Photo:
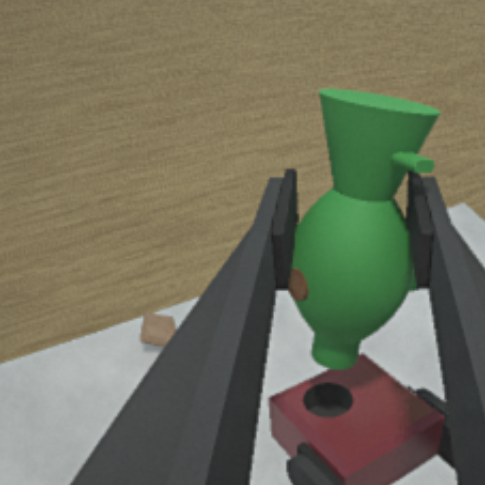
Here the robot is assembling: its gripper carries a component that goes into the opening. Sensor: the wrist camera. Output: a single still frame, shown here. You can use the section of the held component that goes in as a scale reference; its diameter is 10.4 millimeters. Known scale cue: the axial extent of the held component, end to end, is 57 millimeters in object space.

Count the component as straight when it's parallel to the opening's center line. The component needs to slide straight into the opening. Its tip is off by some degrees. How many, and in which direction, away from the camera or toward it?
9 degrees, toward the camera.

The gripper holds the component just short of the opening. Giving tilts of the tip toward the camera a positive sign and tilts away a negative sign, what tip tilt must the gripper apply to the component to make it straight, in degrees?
-9°

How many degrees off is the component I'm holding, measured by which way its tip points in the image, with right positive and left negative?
-8°

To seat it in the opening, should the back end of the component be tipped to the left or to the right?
left

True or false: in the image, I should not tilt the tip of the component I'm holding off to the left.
True

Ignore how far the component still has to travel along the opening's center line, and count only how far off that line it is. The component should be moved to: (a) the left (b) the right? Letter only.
a

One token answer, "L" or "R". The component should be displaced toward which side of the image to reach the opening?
L
